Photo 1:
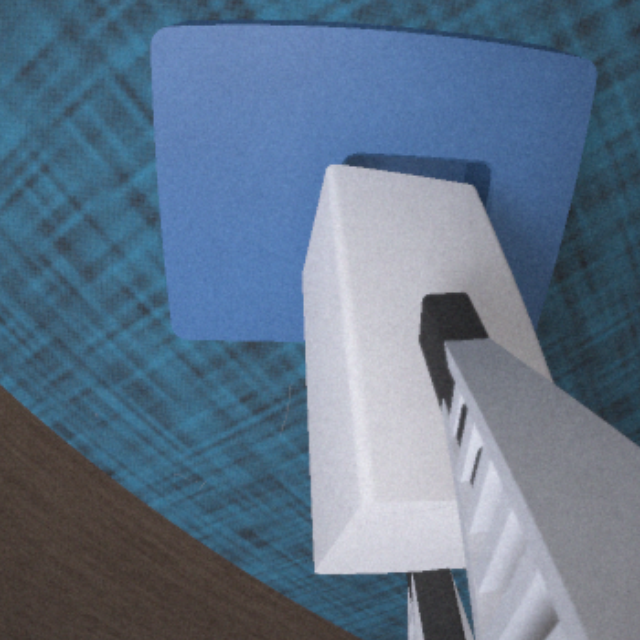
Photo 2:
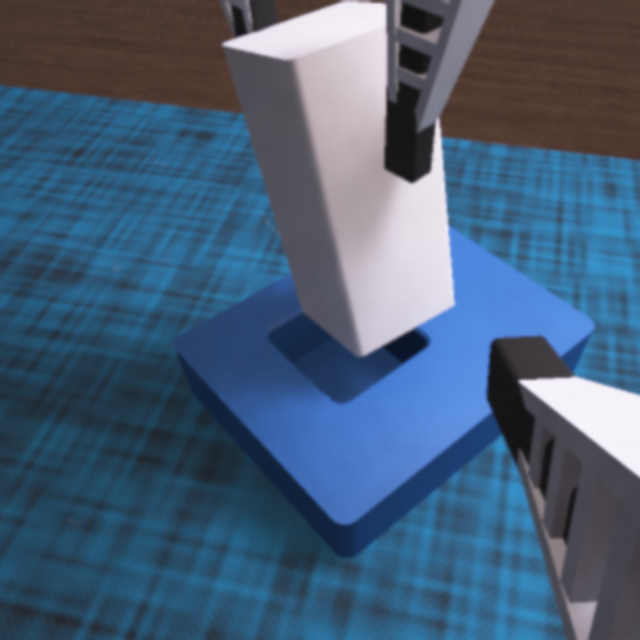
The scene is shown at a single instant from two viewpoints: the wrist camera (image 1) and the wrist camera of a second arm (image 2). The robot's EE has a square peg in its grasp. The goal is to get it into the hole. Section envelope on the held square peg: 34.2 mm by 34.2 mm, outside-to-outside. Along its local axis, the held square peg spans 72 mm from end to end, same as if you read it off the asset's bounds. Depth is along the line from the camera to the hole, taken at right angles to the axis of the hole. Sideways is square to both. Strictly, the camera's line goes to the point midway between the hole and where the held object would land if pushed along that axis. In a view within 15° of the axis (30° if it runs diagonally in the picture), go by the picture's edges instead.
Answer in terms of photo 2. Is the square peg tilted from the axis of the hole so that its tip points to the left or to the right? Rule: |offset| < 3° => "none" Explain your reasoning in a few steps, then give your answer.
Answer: Tip at (375, 306)
50 mm back along its center line: (341, 132)
If it were straight, that would be at (379, 146)
The difference has a component of 37.4 px to the left
At about 4.27 px/mm, that's 37.4 / 4.27 = 8.8 mm
Its rear end leans asin(8.8 / 50) = 10° that way, so its tip points to the right
Final answer: Right

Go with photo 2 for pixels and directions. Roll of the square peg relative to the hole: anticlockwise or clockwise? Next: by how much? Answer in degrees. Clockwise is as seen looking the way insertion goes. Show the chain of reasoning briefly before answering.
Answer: Across its tip, its midline runs from (327, 332) to (420, 282)
Matched to the hole, that would run from (331, 335) to (416, 280)
So it's rolled about 7° clockwise
Final answer: 7° clockwise

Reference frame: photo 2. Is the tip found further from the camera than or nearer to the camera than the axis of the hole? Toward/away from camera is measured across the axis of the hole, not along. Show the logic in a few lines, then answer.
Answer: Photo 2: tip at (375, 306), hole at (347, 337)
Photo 1: tip at (385, 234), hole at (413, 230)
Let g be the gap along the axis, d the offset away from photo 2's camera, and s the offset to the right in photo 2
s ≈ 8.7 mm
In photo 2 it looks 8.8 mm out along the axis: 0.68 g + 0.73 d - 0.03 s = 8.8
In photo 1 it looks -6.2 mm across the axis (right is positive): -0.95 d - 0.32 s = -6.2
Solving: g = 9.5 mm, d = 3.6 mm
Final answer: Further

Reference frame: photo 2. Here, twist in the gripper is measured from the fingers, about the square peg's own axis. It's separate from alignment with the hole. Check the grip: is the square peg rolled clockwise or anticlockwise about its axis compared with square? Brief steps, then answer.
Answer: Across its tip, its midline runs from (327, 332) to (420, 282)
Square in the fingers, that would run from (334, 336) to (413, 279)
So it's rolled about 12° clockwise
Final answer: Clockwise

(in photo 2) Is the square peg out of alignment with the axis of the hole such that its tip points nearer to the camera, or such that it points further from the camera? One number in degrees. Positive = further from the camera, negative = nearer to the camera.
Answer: -11

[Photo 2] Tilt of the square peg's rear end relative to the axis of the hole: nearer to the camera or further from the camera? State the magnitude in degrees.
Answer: 11° further
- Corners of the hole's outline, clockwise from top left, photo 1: (345, 156), (494, 165), (469, 294), (335, 292)
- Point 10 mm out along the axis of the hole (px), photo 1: (421, 248)
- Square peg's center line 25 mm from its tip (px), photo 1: (402, 315)
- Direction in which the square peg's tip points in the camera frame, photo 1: [-0.04, -0.72, 0.69]
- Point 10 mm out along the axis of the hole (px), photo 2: (346, 313)
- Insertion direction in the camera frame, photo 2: [0.00, 0.57, 0.82]
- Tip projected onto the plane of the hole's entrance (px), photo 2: (375, 328)
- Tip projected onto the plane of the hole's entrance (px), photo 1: (379, 218)

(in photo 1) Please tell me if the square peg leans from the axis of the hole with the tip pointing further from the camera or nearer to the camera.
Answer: Nearer

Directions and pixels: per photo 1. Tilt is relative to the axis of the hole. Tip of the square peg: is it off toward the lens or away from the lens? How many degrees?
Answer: Toward the lens, 13°

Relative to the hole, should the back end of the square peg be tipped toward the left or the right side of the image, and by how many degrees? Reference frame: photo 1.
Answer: Toward the right side, 6 degrees

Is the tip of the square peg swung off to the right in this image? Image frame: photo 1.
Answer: Yes.

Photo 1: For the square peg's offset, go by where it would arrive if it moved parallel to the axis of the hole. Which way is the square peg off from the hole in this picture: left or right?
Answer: left
